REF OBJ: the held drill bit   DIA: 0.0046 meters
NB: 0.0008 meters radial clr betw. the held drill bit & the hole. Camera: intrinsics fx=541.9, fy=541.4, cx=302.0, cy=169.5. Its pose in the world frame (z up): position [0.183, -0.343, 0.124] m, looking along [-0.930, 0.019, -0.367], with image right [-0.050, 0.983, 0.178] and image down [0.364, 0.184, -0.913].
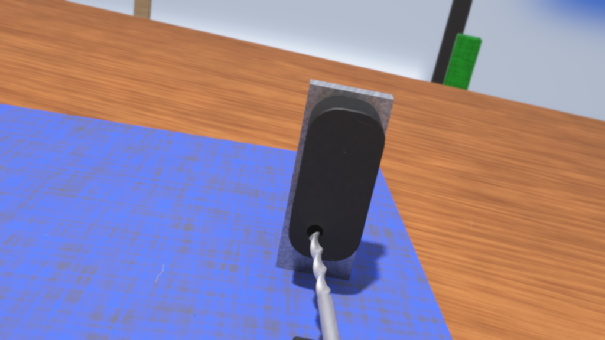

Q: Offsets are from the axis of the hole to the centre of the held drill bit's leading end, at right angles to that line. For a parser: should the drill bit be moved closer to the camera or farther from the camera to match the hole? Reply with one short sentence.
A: It should be moved closer to the camera.
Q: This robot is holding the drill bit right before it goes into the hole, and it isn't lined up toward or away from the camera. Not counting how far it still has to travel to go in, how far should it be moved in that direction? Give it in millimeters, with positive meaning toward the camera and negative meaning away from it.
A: +0.8 mm
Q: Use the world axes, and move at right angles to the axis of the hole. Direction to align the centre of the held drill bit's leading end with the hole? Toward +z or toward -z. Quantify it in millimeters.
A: 0.8 mm +z
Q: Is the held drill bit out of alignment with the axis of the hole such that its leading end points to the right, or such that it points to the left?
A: left
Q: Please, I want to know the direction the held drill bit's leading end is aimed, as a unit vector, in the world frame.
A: [-0.99, -0.13, 0.04]
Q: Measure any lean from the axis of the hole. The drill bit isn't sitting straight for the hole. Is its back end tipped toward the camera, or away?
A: Away
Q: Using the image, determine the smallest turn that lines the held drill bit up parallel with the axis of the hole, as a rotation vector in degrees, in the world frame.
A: [0, -2, -7]
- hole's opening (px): [315, 232]
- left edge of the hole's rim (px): [306, 231]
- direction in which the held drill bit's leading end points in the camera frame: [-0.07, -0.42, 0.90]
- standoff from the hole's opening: 1.5 mm
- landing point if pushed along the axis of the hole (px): [314, 233]
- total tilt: 8°
